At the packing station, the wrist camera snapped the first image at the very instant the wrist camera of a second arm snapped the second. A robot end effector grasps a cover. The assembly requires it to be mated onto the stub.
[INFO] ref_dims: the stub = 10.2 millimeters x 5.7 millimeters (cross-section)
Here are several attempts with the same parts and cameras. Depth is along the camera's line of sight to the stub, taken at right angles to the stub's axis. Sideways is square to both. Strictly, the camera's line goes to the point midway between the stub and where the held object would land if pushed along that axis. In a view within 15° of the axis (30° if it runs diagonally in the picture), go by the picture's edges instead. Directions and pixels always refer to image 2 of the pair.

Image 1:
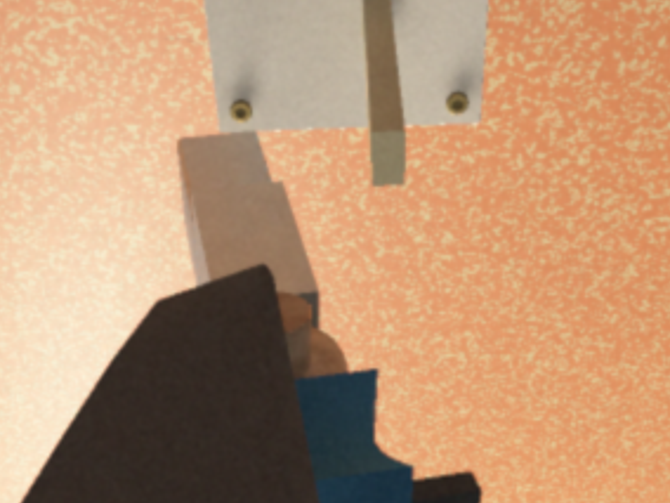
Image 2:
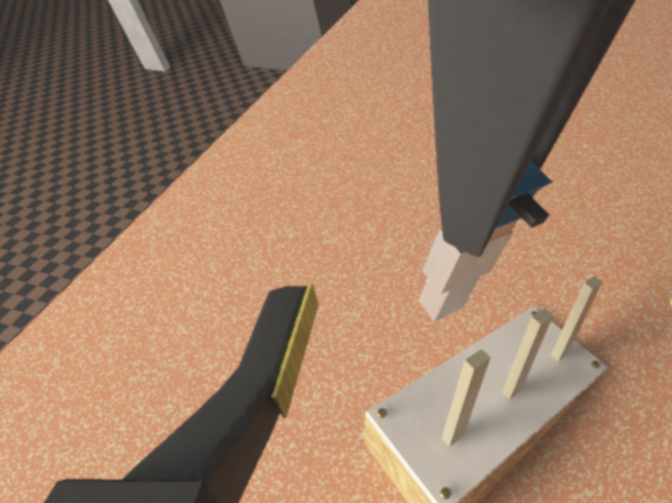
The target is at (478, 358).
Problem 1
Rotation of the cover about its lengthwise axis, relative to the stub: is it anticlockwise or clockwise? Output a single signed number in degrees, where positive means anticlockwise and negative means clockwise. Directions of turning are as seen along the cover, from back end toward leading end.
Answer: -3

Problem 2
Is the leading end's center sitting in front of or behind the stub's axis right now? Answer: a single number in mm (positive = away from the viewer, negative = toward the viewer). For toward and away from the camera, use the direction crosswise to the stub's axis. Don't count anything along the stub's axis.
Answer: +17.2
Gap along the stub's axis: 7.9 mm

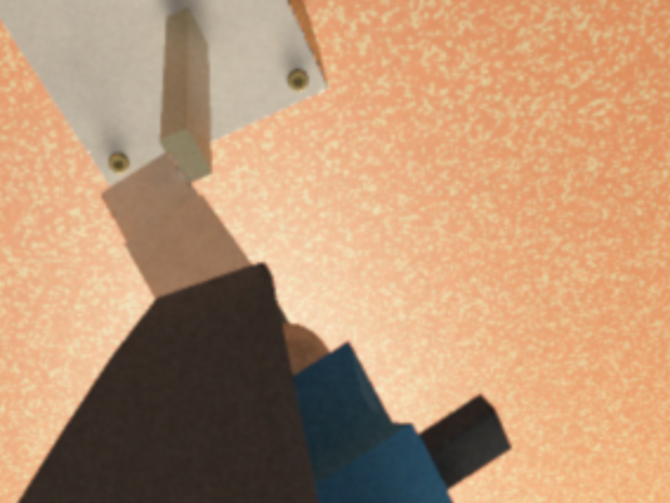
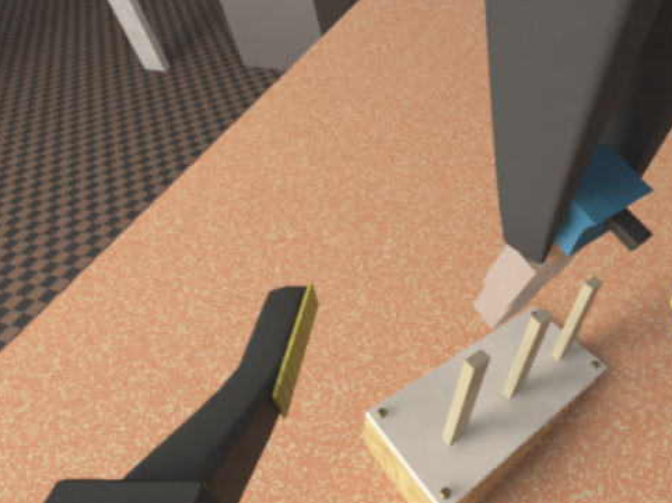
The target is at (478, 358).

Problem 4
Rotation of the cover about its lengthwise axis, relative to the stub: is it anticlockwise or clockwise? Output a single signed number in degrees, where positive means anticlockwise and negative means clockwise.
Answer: -1

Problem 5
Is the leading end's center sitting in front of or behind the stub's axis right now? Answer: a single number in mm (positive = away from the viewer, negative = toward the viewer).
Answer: +5.5
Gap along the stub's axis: 26.1 mm

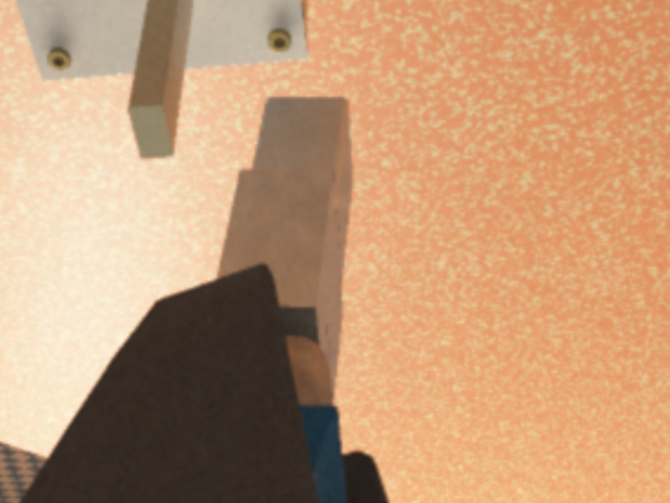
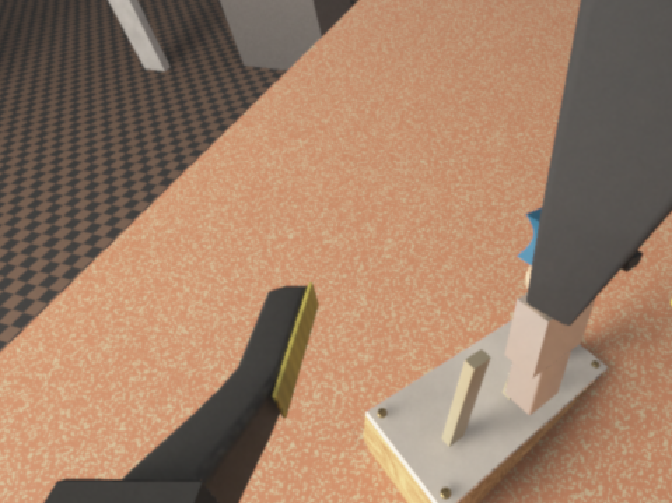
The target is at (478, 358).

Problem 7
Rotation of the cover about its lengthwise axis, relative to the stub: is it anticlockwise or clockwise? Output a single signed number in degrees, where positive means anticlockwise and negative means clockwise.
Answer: -1

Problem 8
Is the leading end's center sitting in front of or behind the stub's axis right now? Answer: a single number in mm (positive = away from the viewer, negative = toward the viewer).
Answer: -10.7
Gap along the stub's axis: 7.0 mm

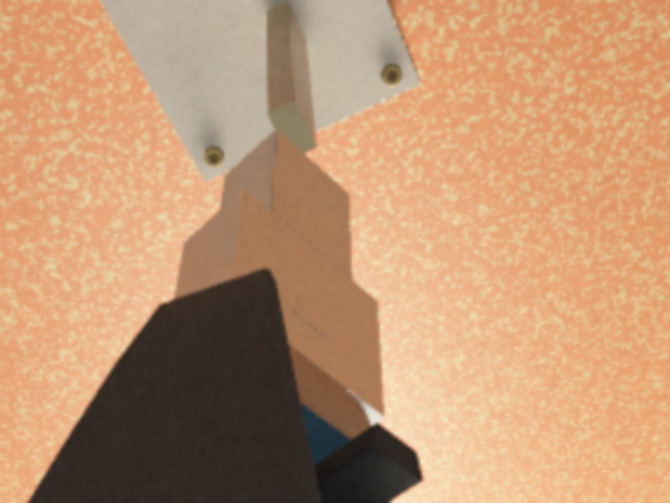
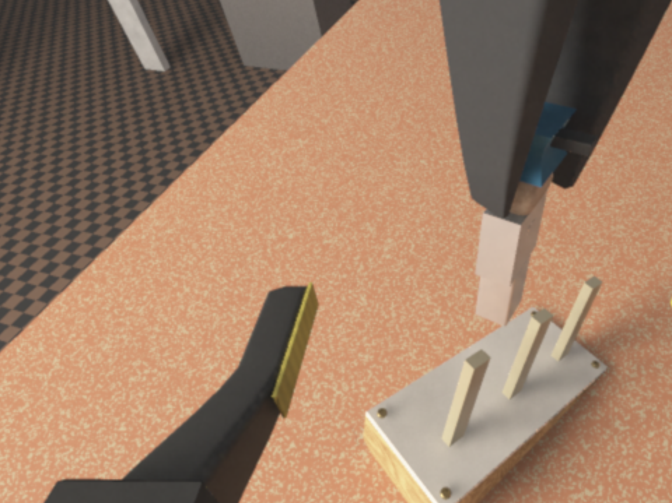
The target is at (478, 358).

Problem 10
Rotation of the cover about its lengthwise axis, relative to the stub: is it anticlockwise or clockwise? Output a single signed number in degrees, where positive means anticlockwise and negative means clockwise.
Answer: +20

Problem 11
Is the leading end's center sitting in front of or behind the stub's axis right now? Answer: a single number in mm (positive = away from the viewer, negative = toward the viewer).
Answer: +2.8
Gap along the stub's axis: 29.0 mm

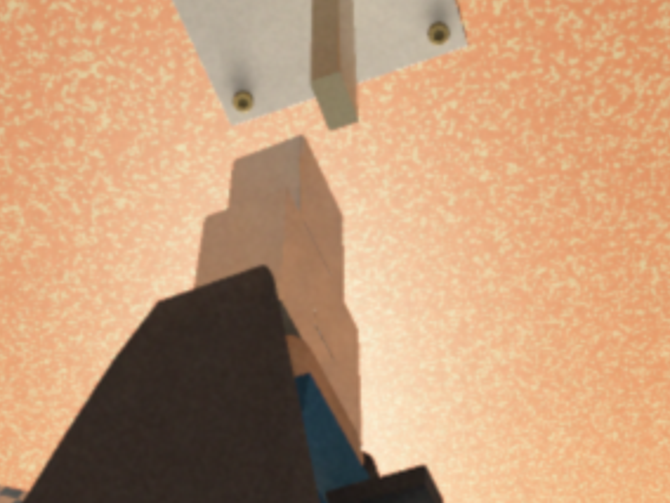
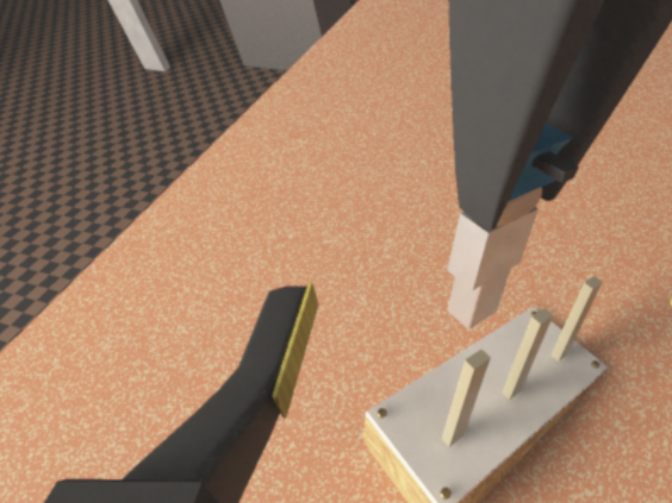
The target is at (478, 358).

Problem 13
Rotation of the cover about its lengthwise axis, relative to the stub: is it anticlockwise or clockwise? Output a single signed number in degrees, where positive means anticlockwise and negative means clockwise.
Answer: +2

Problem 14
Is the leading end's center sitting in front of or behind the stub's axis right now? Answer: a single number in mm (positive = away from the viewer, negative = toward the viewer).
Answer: +3.4
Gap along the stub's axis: 22.0 mm

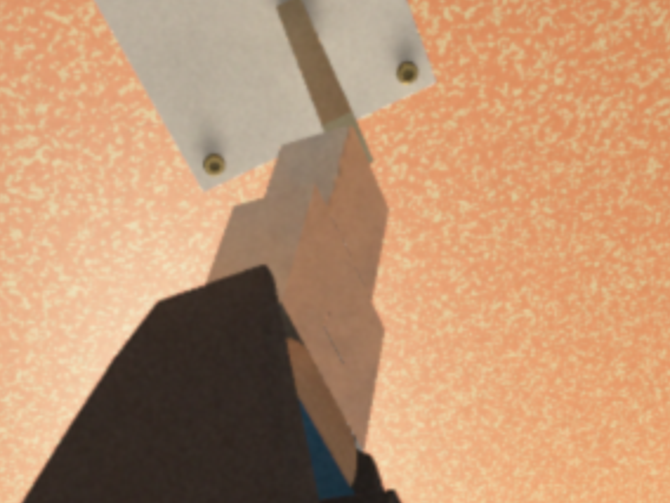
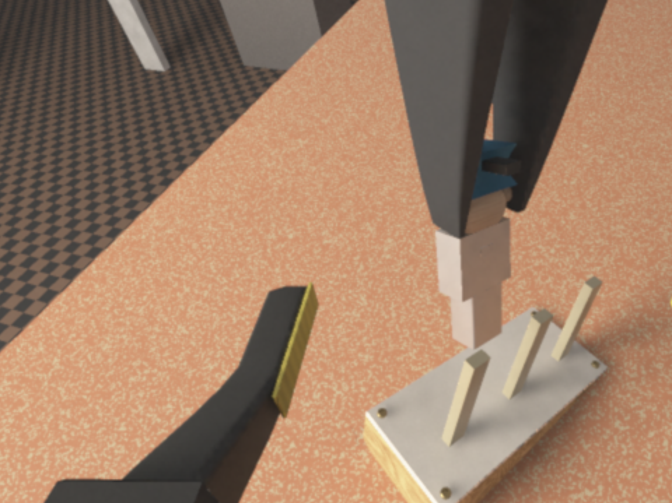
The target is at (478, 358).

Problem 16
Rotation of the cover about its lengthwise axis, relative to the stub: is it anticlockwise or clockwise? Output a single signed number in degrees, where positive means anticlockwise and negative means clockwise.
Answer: 0

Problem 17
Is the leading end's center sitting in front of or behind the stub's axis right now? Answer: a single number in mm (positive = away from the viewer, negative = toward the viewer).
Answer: +2.6
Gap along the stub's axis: 10.3 mm
